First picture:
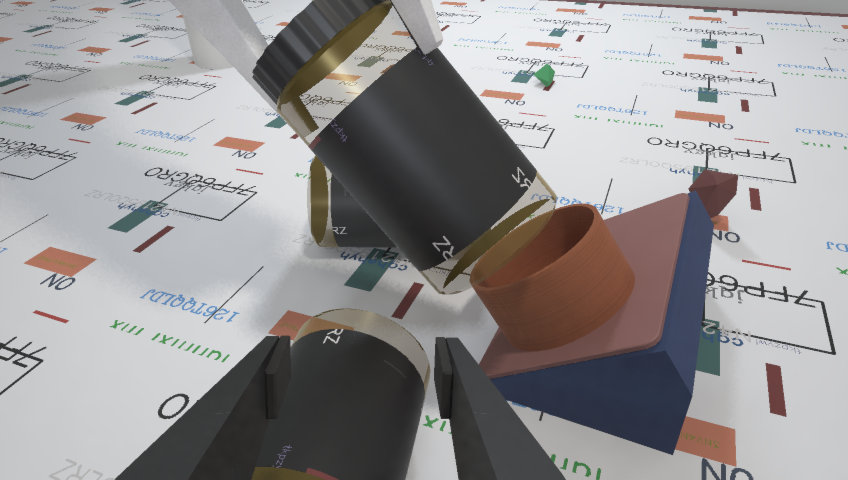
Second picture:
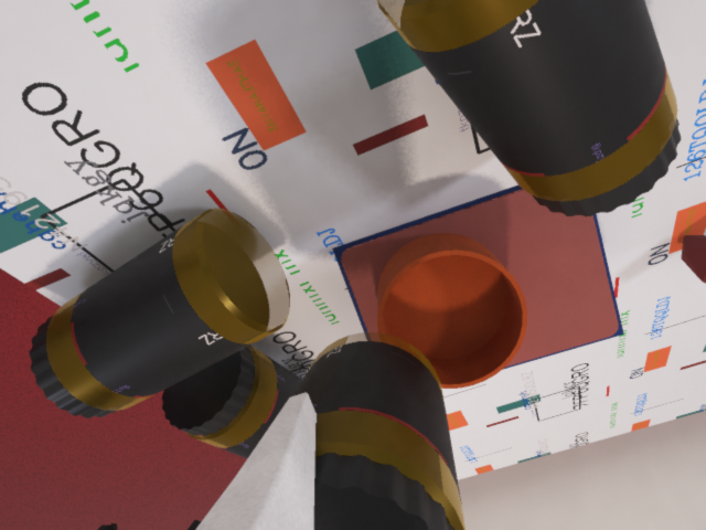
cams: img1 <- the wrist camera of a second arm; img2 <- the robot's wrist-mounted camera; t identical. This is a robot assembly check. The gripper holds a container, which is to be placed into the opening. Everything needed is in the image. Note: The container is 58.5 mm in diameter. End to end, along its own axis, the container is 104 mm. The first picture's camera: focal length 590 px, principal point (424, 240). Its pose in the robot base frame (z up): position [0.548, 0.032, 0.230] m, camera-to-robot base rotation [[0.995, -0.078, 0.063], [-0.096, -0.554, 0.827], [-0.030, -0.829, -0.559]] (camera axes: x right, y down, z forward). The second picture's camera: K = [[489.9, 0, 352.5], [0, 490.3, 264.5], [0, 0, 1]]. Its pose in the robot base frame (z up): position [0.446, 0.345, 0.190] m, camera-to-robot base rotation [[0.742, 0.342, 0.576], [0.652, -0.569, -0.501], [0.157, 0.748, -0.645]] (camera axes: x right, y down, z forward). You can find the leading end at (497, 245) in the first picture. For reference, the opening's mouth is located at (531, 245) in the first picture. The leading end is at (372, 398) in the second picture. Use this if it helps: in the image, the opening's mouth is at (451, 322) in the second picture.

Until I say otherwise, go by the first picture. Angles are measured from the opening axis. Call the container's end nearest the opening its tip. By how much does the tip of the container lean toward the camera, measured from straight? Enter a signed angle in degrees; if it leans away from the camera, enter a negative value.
3°
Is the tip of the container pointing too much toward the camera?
Yes
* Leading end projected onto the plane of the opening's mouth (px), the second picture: (372, 372)
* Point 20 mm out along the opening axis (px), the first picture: (509, 209)
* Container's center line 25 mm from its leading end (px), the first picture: (455, 196)
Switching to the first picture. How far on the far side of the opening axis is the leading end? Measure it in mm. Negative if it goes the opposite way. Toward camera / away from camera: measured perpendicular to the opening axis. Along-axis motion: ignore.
-42
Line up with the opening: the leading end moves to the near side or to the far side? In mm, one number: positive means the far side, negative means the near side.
+42
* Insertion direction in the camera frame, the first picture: [0.54, 0.80, 0.25]
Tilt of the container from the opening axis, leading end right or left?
Right
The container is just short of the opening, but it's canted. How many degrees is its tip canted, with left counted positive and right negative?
-8°
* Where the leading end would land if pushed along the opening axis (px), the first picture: (526, 291)
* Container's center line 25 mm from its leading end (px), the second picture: (367, 426)
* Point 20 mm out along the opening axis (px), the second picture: (459, 341)
